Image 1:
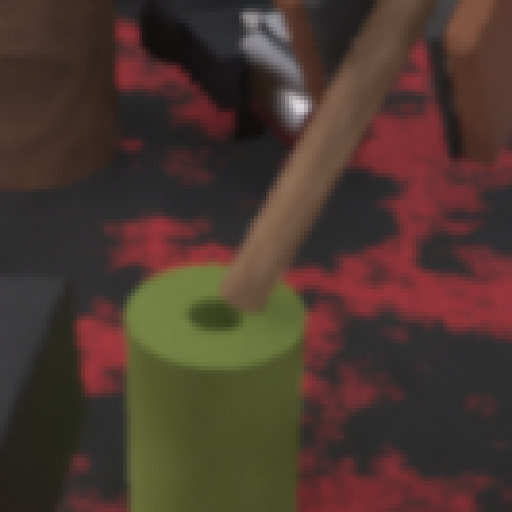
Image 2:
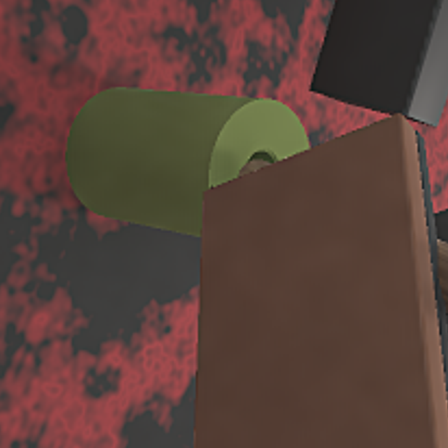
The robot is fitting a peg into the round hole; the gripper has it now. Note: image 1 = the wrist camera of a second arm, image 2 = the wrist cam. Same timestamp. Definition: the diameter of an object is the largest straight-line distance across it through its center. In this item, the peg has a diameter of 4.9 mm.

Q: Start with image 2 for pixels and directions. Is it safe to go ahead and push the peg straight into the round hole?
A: Not yet. Tilt the peg's back end 7° toward the top of the picture and 25° to the far side, pivoting on its tip. Shift the peg 1 mm toward the top of the picture and 2 mm to the far side. Then push it straight in.
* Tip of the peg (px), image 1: (240,298)
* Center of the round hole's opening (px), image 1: (217,314)
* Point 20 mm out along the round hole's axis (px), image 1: (219,135)
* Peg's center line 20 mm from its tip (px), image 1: (335,131)
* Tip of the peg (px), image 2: (256,180)
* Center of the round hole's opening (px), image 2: (262,173)
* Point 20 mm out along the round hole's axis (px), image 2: (400,193)
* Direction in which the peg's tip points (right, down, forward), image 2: [-0.38, -0.22, 0.90]
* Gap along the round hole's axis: 1 mm
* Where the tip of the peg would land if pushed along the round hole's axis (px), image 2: (248,179)
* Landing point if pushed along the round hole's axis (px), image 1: (240,310)
